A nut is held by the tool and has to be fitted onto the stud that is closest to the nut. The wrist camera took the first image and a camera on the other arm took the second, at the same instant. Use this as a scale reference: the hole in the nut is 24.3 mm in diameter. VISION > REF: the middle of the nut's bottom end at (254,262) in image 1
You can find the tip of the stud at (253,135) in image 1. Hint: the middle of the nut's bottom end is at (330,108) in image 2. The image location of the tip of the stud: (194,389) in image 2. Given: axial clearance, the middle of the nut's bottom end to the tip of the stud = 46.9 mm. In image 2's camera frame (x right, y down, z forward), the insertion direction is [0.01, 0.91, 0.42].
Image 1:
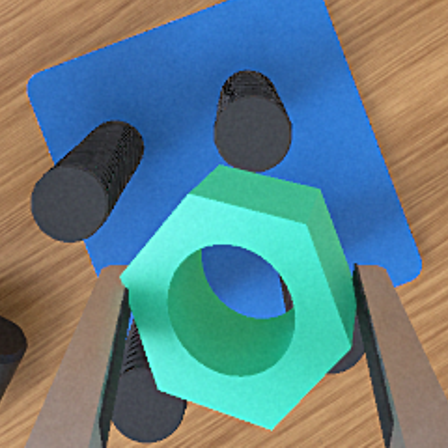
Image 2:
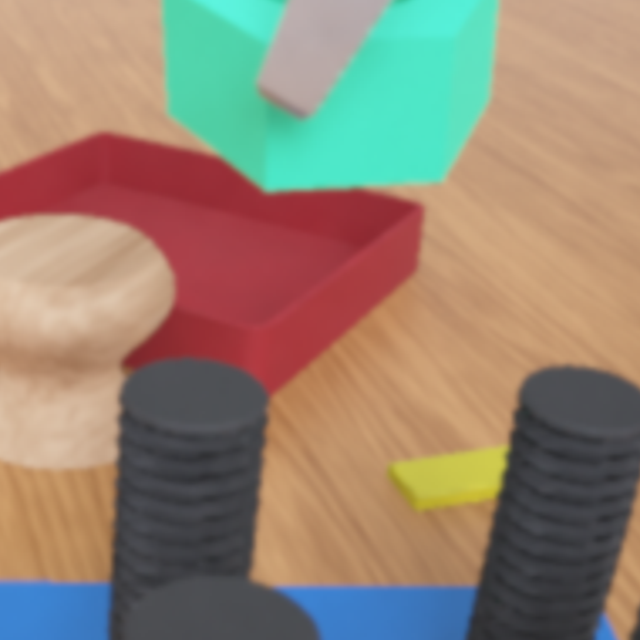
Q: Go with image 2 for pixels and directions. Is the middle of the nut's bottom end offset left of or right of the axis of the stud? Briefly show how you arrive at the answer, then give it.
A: Leading end at (330,108), stud at (194,389)
Gap along the axis ≈ 46.9 mm
Pushed straight on, it lands at (302,414)
Its miss has a component of 109.3 px right
Scale that way ≈ 6.61 px/mm
Offset = 109.3 / 6.61 = 16.5 mm
Final answer: Right

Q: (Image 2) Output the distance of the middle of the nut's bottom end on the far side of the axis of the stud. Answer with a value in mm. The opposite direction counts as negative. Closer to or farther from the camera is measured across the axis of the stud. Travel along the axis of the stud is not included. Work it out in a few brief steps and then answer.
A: Image 2: leading end at (330,108), stud at (194,389)
Image 1: leading end at (254,262), stud at (253,135)
Let g be the gap along the axis, d the offset away from image 2's camera, and s the offset to the right in image 2
s ≈ 16.5 mm
In image 2 it looks 38.7 mm out along the axis: 0.88 g + 0.47 d - 0.02 s = 38.7
In image 1 it looks -3.6 mm across the axis (right is positive): 1.0 d + 0.08 s = -3.6
Solving: g = 47.0 mm, d = -4.9 mm
Final answer: -4.9

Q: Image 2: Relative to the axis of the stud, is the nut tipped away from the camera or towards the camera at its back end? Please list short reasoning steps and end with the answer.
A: If it were straight, the nut would be seen about 75° from end-on
It's seen about 60° from end-on
Its back end leans 75 - 60 = 15° towards the camera, so its leading end points away from the camera
Final answer: Towards

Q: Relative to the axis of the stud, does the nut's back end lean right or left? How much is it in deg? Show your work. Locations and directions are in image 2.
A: Leading end at (330,108)
10 mm back along its center line: (332,42)
If it were straight, that would be at (335,35)
The difference has a component of 3.6 px left
At about 7.55 px/mm, that's 3.6 / 7.55 = 0.5 mm
Its back end leans asin(0.5 / 10) = 3° that way, so its leading end points right
Final answer: 3° left
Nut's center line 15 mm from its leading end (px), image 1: (237,295)
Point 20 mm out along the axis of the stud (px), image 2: (202,269)
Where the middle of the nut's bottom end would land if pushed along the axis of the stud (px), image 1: (249,193)
